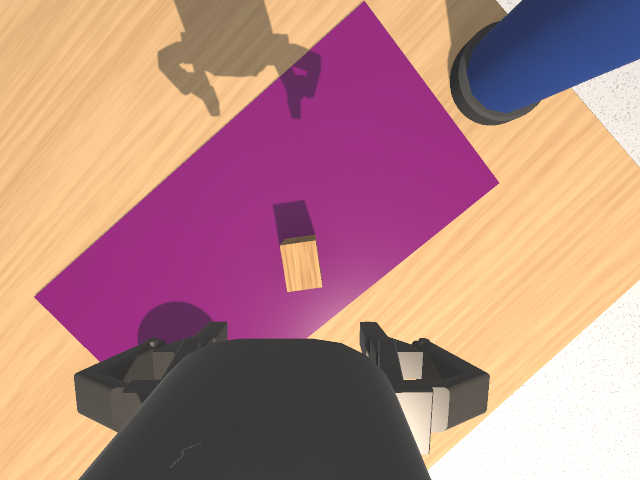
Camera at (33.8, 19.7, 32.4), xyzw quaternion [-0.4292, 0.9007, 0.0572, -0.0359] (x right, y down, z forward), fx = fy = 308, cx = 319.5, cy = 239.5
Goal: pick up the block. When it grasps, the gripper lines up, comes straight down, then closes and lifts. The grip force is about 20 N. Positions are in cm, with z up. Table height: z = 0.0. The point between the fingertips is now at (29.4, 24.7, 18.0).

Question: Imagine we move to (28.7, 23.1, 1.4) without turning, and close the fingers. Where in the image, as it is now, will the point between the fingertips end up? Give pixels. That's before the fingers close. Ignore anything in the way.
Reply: (321, 257)

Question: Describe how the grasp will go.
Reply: A finger hits the block on the way in.
